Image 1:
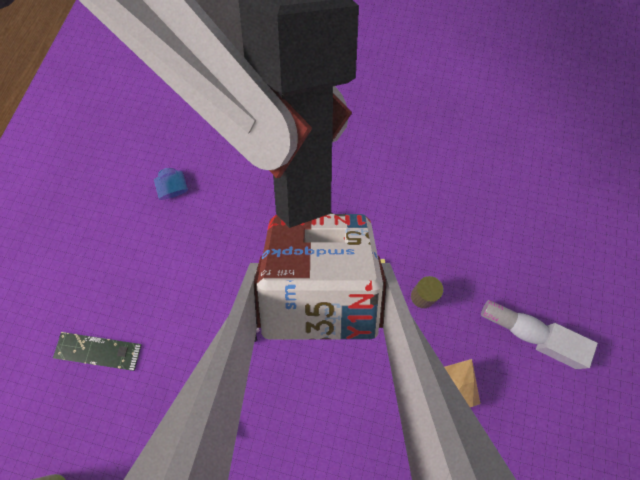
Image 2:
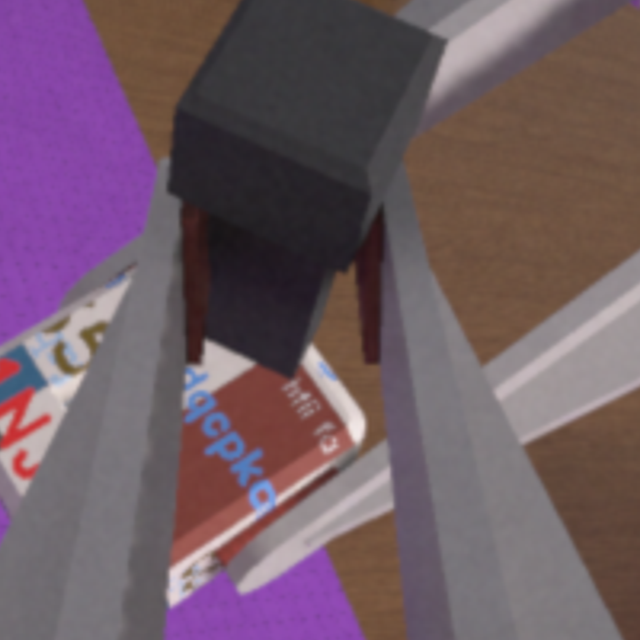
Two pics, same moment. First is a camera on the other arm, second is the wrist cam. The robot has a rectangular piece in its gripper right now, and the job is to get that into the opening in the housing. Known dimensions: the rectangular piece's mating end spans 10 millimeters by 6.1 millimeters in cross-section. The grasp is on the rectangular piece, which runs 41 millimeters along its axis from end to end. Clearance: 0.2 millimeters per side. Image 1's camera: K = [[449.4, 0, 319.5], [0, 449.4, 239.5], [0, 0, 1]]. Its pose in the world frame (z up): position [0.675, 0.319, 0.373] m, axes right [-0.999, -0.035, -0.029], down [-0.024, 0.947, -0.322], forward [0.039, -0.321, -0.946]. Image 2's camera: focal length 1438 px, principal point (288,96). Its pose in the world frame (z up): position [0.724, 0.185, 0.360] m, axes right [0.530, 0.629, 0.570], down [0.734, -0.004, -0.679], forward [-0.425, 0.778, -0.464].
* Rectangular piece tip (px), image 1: (303,213)
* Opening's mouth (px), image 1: (325,234)
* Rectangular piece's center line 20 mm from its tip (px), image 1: (300,123)
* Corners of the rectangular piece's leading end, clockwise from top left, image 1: (275,213), (316,200), (331,213), (289,228)
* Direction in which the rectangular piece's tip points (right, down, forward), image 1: [0.00, 0.80, 0.60]
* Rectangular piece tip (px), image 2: (255,328)
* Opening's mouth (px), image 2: (110,413)
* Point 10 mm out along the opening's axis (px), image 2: (103,376)
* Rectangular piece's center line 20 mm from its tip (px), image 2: (281,219)
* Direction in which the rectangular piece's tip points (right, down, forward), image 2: [-0.12, 0.56, 0.82]
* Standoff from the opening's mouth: 13.2 mm
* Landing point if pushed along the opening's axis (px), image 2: (252,381)
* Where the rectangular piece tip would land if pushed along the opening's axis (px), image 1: (304,264)
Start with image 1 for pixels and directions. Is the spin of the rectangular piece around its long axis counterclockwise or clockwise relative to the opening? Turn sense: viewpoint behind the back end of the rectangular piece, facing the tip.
Counterclockwise
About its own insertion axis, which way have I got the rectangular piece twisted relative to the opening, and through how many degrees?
Counterclockwise, through 31 degrees.
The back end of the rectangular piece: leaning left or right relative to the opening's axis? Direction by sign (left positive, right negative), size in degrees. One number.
0
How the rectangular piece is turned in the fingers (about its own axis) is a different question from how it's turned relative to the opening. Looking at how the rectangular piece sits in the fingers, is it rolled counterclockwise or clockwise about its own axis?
Clockwise
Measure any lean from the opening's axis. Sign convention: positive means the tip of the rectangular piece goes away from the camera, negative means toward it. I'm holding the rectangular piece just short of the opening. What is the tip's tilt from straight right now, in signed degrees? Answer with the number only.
5
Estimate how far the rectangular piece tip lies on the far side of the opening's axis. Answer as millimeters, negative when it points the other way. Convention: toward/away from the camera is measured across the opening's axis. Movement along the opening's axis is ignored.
-13.1
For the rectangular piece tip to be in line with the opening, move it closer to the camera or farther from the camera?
Farther
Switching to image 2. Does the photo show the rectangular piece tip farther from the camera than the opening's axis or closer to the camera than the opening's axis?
Farther
